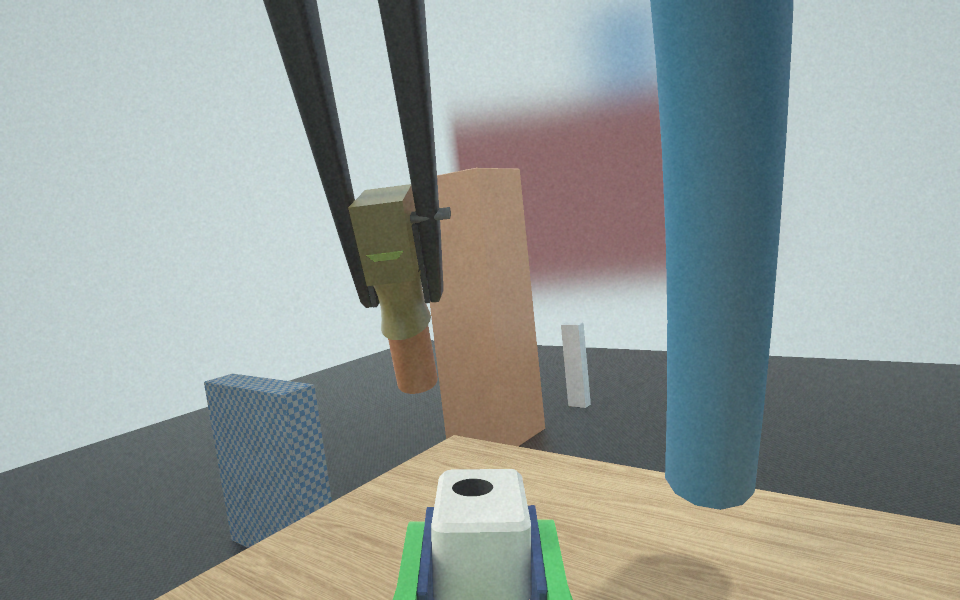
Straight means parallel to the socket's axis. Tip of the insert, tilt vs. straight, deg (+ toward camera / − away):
-15°

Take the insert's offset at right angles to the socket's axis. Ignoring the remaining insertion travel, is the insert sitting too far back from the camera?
Yes.

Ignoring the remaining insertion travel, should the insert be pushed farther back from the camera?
No.

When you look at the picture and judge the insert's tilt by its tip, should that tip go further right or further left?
The tip should go further left.

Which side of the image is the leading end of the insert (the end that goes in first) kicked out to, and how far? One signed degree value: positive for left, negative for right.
-7°

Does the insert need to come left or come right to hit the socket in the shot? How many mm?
Right, 14.6 mm

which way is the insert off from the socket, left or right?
left

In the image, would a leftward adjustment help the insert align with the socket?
No
